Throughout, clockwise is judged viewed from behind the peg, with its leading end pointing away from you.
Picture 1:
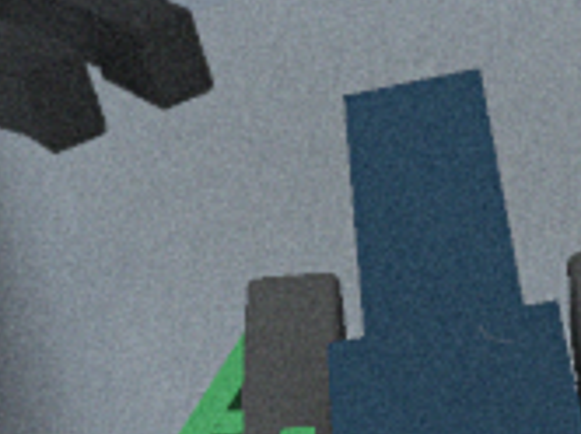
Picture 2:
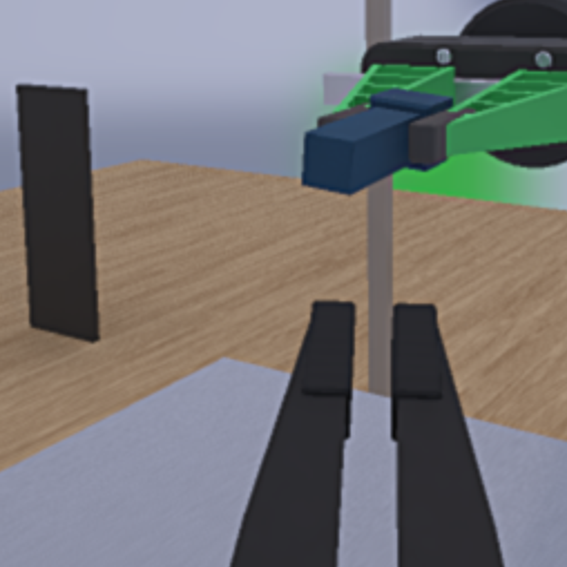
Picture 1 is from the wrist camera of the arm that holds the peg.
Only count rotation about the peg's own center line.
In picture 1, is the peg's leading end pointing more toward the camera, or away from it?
Away

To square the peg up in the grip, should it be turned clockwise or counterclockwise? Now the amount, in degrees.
Clockwise, 6 degrees
